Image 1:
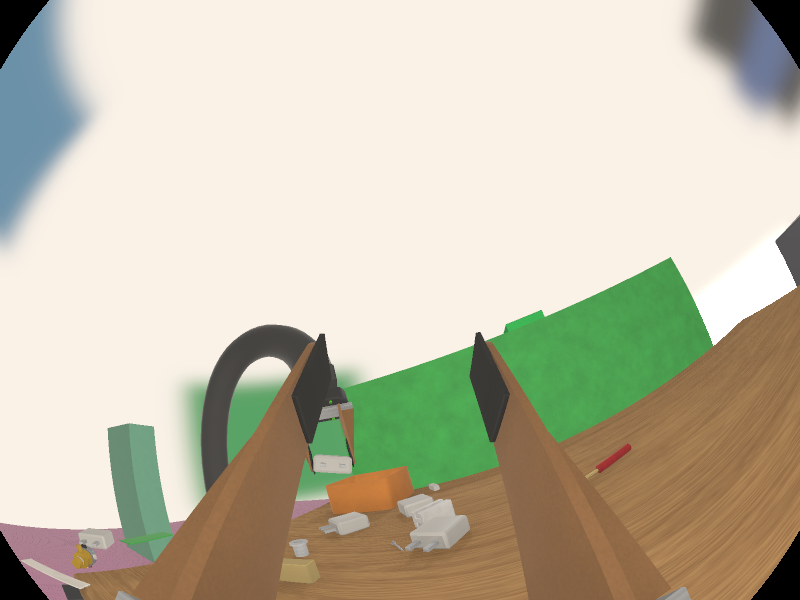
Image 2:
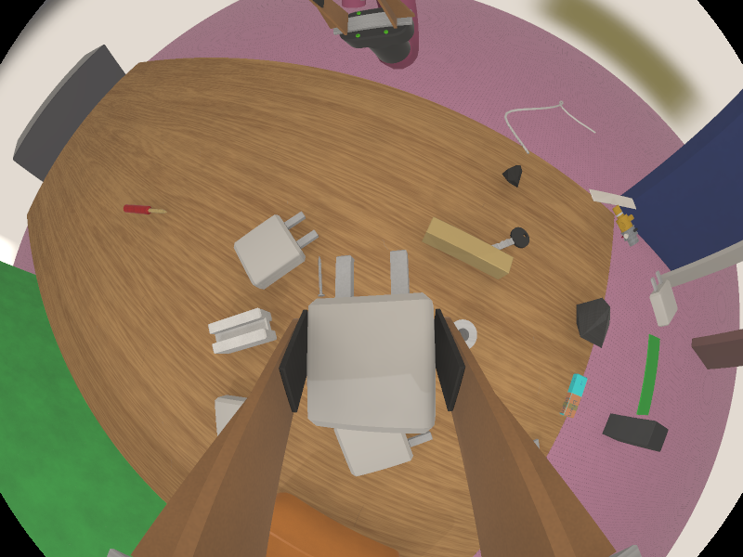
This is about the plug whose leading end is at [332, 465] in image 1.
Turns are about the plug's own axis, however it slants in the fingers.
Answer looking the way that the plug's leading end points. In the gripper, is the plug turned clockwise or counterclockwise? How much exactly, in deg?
15 deg counterclockwise

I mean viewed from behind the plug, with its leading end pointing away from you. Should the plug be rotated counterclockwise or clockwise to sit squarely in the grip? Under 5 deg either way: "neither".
Clockwise

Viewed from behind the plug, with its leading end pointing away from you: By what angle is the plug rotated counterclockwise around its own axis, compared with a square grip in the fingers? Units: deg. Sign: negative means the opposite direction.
15

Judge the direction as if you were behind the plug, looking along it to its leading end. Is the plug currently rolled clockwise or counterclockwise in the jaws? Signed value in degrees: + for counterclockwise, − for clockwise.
15
